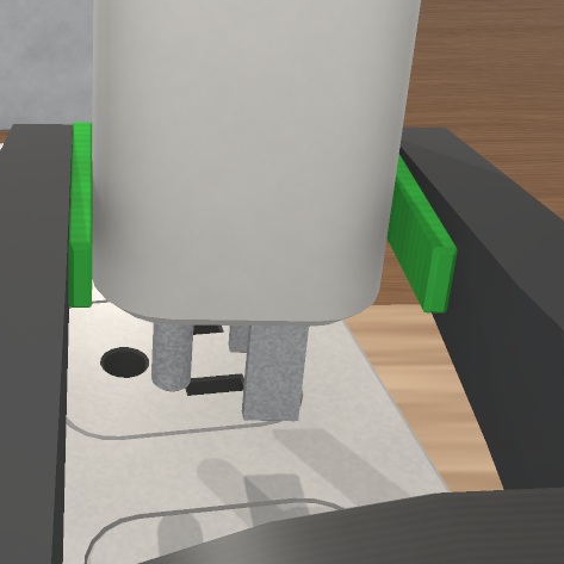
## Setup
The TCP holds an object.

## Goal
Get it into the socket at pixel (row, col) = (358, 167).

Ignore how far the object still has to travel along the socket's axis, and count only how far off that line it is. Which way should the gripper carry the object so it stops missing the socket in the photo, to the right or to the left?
It should carry it to the left.
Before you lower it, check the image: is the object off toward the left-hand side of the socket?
No
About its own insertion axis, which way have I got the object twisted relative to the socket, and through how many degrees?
Clockwise, through 8.1 degrees.
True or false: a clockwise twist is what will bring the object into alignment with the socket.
False
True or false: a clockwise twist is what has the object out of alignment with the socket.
True
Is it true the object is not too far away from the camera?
Yes
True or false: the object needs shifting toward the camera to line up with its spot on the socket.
False
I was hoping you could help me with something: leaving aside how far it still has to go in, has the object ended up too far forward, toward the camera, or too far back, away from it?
forward
